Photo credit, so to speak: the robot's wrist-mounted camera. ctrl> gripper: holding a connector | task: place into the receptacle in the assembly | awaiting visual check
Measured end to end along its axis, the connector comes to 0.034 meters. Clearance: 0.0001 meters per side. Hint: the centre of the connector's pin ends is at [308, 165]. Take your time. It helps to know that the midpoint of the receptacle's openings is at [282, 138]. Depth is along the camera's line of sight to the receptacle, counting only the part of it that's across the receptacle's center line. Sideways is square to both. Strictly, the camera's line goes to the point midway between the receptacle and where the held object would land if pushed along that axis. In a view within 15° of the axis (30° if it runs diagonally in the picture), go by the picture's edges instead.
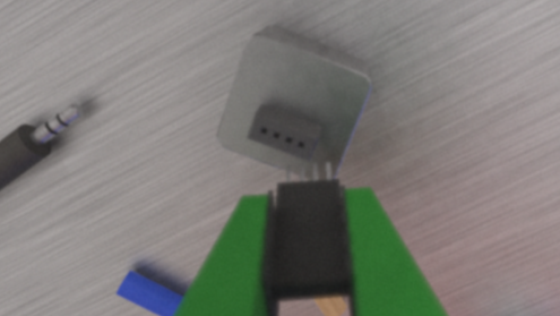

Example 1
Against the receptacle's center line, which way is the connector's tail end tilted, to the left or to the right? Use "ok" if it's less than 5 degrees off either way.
right
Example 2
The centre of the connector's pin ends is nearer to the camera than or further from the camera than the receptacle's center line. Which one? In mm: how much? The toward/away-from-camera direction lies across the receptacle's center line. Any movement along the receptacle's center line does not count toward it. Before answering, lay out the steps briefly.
Tip at [308, 165], receptacle at [282, 138]
Gap along the axis ≈ 1.9 mm
Pushed straight in, it lands at [309, 162]
Its miss has a component of 14.0 px further from the camera
Scale that way ≈ 4.89 px/mm
Offset = 14.0 / 4.89 = 2.9 mm
Answer: further, 2.9 mm
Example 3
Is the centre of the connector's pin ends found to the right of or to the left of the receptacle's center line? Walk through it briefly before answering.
Tip at [308, 165], receptacle at [282, 138]
Gap along the axis ≈ 1.9 mm
Pushed straight in, it lands at [309, 162]
Its miss has a component of 33.1 px to the right
Scale that way ≈ 5.16 px/mm
Offset = 33.1 / 5.16 = 6.4 mm
Answer: right
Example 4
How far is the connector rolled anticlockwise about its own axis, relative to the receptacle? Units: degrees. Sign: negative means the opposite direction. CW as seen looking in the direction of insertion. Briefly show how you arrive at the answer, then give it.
Across its tip, its midline runs from [286, 166] to [330, 164]
Matched to the receptacle, that would run from [287, 159] to [328, 171]
So it's rolled about 24° anticlockwise
Answer: 24
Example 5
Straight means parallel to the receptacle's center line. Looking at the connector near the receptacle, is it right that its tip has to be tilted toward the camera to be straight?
No
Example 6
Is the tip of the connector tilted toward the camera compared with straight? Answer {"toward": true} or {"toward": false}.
{"toward": true}
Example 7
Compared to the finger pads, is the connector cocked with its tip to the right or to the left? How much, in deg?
0 degrees
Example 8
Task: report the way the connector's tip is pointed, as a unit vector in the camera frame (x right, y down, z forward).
[-0.07, -0.57, 0.82]
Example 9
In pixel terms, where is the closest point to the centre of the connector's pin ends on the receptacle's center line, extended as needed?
[281, 140]
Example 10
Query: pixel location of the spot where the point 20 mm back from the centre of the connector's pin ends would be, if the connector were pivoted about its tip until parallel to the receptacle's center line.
[298, 204]
